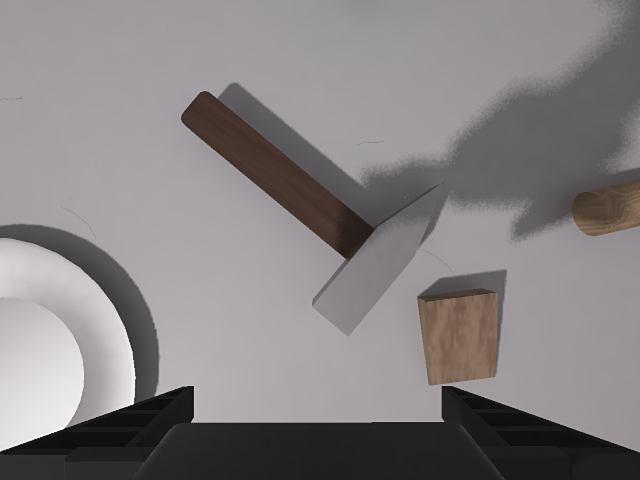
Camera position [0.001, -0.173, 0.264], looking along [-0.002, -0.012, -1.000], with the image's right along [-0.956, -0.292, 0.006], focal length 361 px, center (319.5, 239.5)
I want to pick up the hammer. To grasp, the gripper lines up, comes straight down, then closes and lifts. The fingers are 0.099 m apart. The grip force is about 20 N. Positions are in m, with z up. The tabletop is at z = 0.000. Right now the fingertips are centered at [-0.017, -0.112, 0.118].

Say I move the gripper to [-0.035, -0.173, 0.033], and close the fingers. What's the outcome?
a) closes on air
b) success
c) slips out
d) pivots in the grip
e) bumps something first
a

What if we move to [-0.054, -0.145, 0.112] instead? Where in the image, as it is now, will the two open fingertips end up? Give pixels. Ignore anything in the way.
[307, 345] and [542, 345]

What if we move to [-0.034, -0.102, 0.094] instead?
[240, 411] and [451, 411]

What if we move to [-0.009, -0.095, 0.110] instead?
[171, 426] and [405, 425]

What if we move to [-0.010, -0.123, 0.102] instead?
[199, 357] and [420, 356]

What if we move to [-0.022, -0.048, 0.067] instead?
[200, 477] and [382, 476]

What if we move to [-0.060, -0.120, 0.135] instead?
[299, 437] and [579, 436]

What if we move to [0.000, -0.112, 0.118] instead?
[151, 389] and [399, 388]

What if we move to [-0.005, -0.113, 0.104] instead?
[178, 377] and [403, 377]
